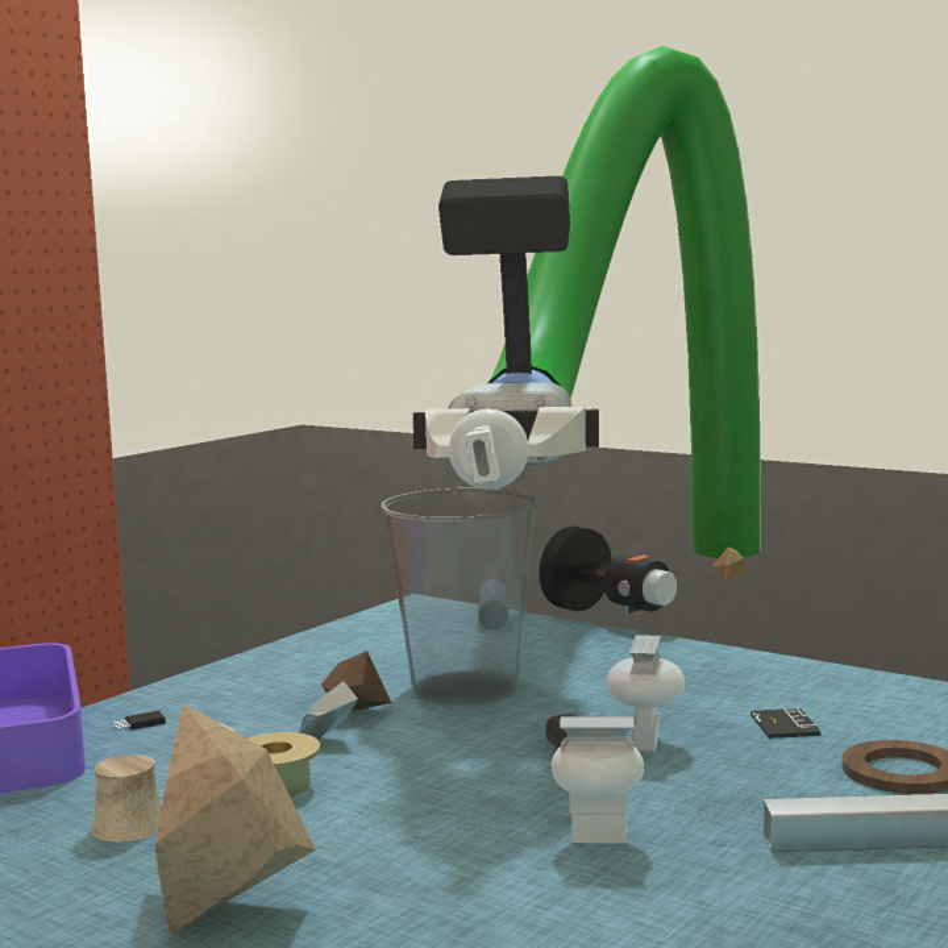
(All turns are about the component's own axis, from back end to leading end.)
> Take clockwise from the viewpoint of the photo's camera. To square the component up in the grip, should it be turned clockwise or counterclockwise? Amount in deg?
Clockwise, 9°
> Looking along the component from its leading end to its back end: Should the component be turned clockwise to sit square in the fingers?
Yes
